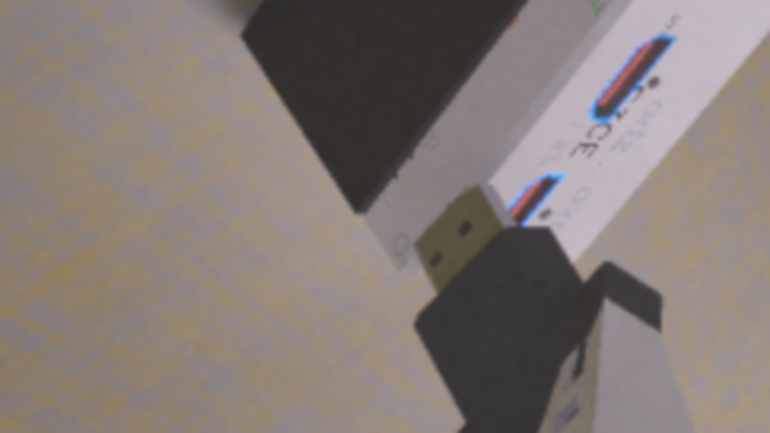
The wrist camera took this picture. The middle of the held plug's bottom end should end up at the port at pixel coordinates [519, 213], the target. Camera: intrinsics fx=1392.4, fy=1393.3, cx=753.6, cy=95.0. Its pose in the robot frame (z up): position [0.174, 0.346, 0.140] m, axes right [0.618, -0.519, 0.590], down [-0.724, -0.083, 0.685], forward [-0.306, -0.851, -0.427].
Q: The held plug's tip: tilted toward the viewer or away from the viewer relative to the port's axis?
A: toward
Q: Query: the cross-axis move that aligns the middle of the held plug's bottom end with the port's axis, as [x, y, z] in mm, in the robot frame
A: [0.2, -14.3, 0.0]
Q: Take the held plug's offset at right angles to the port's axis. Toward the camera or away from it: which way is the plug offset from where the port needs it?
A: Toward
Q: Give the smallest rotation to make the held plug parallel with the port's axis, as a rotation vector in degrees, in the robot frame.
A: [0, 5, 0]
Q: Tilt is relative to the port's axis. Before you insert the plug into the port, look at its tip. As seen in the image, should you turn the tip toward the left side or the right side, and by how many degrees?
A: The left side, 4 degrees
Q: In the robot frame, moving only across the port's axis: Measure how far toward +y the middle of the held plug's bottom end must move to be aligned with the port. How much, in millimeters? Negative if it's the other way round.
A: -14.3
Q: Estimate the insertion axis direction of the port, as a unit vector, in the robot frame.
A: [0.00, 0.00, -1.00]
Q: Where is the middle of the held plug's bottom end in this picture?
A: (447, 217)
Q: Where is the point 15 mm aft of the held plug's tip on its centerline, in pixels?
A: (502, 312)
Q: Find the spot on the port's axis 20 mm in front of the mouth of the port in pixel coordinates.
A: (597, 323)
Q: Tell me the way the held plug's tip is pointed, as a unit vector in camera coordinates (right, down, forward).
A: [-0.54, -0.75, 0.39]
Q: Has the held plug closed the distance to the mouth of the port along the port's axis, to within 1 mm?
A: yes
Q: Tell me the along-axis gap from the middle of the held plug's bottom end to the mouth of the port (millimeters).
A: 0.8
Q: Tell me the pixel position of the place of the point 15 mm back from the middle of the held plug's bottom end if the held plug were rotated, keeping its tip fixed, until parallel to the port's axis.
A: (507, 305)
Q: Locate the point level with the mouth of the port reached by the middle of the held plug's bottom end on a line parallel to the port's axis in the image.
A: (444, 213)
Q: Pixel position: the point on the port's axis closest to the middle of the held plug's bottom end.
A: (521, 217)
